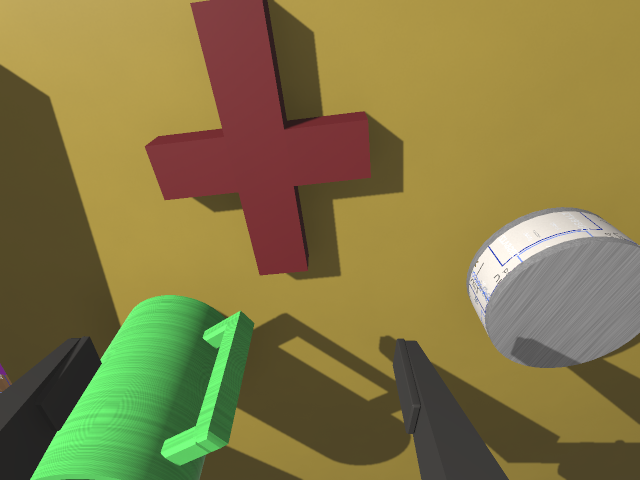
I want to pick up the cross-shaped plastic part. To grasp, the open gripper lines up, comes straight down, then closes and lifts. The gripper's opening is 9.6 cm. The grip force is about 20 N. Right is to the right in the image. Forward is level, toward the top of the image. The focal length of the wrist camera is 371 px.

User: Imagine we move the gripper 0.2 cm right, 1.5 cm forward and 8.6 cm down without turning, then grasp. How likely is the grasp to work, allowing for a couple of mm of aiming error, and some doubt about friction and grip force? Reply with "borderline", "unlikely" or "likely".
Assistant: unlikely
